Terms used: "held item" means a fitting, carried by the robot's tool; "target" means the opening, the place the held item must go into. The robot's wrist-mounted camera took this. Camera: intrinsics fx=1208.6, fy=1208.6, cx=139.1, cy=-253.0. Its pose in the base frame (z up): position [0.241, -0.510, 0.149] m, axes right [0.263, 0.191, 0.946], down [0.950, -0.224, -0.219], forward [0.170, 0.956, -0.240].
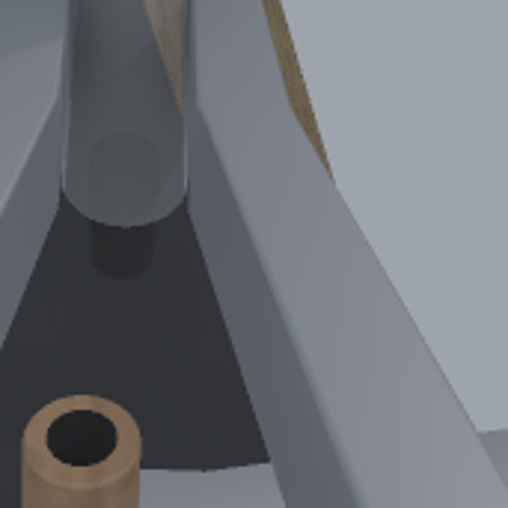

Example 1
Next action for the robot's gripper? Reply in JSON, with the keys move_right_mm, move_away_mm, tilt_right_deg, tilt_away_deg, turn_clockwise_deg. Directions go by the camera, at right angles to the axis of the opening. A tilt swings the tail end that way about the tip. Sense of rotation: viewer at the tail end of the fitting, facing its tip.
{"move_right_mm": -4.2, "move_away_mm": 0.0, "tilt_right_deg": 0, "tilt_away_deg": 10, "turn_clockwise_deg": 0}

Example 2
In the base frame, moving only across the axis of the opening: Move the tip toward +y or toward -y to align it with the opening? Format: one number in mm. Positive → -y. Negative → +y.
0.9

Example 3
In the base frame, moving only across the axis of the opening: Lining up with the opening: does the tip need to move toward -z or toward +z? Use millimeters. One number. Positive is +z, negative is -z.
-4.0

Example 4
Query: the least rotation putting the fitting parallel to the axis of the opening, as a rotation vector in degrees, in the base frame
[-3, -2, -9]

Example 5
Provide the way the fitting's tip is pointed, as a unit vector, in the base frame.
[0.93, 0.17, -0.33]

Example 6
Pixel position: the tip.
(122, 252)

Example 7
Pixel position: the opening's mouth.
(81, 437)

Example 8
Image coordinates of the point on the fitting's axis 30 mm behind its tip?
(129, 39)

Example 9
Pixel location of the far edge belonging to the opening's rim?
(83, 409)

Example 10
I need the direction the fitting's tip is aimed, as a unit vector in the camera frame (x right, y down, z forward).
[-0.03, 0.92, 0.40]

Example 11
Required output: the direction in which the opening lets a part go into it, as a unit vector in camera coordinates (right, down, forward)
[-0.03, 0.97, 0.23]

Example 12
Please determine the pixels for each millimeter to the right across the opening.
8.3

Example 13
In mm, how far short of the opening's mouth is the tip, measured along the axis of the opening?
25.4 mm

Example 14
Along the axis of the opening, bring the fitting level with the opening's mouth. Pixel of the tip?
(117, 437)

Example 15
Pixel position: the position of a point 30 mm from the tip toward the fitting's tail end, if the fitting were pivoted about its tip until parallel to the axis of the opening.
(128, 13)

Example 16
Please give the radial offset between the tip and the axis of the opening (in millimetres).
4.2 mm
